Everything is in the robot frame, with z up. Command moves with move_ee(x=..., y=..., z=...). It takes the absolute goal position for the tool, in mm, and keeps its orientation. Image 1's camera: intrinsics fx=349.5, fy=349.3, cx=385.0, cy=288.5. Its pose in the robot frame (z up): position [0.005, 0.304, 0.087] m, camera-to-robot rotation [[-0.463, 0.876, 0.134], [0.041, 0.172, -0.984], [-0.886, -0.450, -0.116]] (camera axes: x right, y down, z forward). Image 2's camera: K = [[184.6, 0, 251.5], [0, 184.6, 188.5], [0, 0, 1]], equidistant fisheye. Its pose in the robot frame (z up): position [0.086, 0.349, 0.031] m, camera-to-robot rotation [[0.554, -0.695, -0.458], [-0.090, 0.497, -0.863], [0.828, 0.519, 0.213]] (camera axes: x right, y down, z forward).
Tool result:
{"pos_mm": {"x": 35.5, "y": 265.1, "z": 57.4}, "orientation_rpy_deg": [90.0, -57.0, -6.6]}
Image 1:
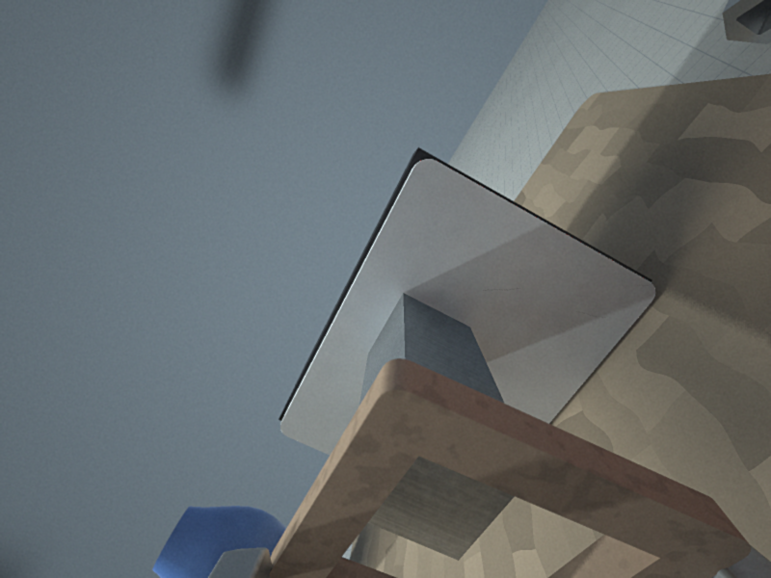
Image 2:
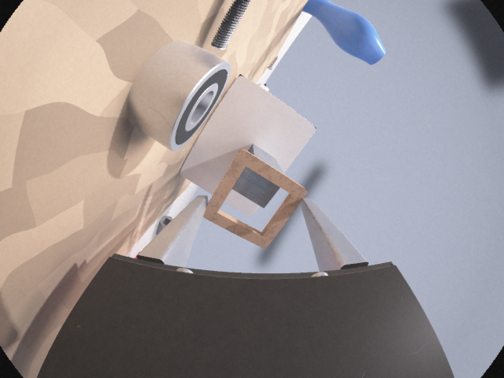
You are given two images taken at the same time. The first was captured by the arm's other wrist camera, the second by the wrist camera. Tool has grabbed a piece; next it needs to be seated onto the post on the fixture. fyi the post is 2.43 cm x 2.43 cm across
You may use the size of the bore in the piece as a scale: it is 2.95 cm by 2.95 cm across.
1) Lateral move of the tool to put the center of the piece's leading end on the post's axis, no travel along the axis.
move_ee(x=42.2, y=263.9, z=56.9)
